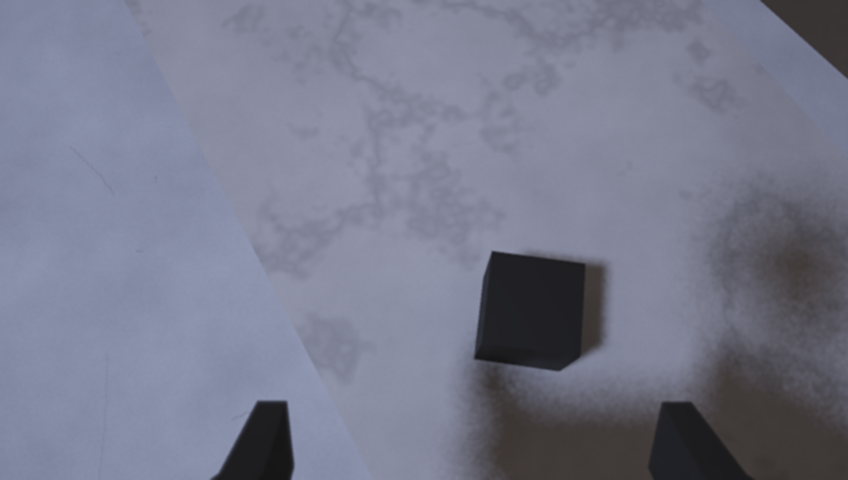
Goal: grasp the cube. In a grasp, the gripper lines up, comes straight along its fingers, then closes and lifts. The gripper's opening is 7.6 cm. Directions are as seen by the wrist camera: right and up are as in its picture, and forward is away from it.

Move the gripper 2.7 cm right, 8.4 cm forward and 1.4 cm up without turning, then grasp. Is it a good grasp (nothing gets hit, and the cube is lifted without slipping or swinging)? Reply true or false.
true

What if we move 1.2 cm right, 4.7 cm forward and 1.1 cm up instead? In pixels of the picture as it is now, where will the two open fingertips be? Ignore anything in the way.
(368, 342) and (633, 343)

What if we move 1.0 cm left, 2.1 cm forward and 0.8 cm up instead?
(269, 375) and (580, 375)
